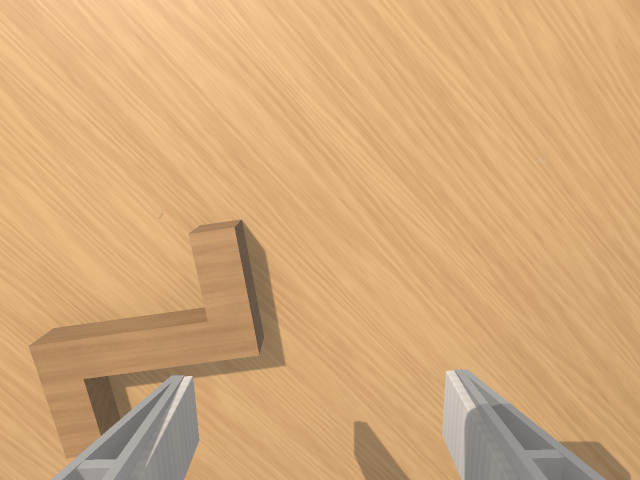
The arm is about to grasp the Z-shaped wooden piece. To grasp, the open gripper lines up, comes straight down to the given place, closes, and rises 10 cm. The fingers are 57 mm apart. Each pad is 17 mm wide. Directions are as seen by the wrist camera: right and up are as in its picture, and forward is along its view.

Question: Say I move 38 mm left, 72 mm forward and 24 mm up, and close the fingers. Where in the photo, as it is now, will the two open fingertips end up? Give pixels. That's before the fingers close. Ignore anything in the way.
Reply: (156, 276) and (297, 273)

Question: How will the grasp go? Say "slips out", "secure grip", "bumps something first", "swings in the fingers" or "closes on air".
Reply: secure grip

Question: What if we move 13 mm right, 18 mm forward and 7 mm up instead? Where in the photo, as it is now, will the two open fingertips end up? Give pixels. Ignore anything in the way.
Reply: (264, 354) and (471, 350)

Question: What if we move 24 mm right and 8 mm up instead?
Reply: (301, 374) and (547, 369)
